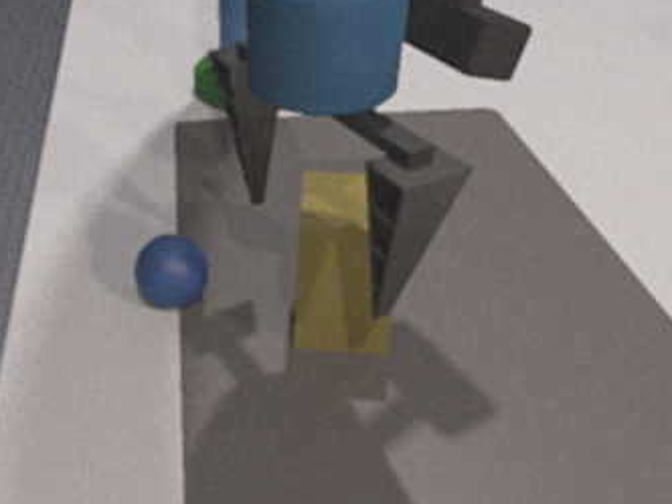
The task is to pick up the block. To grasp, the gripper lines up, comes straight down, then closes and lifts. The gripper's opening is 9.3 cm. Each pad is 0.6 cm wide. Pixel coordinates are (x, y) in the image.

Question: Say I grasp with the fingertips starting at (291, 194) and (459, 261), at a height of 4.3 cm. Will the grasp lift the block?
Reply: No.
